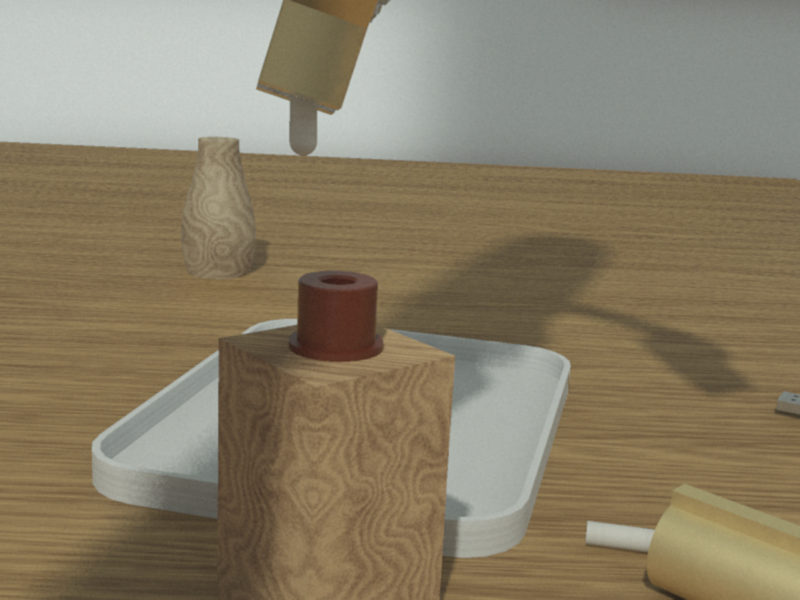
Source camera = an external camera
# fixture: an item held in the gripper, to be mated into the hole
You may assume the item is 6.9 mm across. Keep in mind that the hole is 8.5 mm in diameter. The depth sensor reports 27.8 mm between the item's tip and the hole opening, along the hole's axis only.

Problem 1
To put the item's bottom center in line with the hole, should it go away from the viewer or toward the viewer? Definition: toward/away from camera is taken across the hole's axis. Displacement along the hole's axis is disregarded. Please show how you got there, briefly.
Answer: Bottom at [303, 155], hole at [338, 279]
Gap along the axis ≈ 27.8 mm
Pushed straight in, it lands at [300, 266]
Its miss has a component of 12.5 px away from the viewer
Scale that way ≈ 0.97 px/mm
Offset = 12.5 / 0.97 = 12.9 mm
=> Toward
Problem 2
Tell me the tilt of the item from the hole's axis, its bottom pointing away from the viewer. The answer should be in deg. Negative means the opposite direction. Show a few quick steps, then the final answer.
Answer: If it were straight, the item would be seen about 82° from end-on
It's seen about 97° from end-on
Its back end leans 97 - 82 = 15° away from the viewer, so its bottom points toward the viewer
=> -15
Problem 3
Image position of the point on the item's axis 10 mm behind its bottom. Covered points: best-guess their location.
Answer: [303, 114]
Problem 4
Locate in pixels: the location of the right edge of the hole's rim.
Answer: [355, 280]
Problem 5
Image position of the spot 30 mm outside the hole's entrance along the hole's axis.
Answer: [342, 155]
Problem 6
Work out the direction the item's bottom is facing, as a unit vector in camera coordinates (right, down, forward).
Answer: [-0.01, 1.00, 0.01]
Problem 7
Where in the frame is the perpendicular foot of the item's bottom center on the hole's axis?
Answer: [342, 164]
